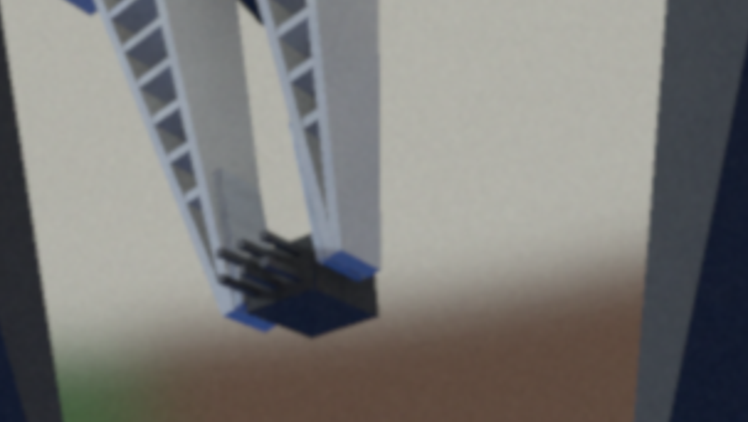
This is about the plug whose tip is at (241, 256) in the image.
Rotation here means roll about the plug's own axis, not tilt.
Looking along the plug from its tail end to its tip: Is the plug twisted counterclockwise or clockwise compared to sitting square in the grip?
Counterclockwise
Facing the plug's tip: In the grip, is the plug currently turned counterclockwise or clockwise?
Clockwise
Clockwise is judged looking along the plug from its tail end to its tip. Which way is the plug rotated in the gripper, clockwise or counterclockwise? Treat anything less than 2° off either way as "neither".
Counterclockwise
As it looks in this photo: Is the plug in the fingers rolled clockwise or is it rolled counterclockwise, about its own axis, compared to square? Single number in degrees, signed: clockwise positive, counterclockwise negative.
9
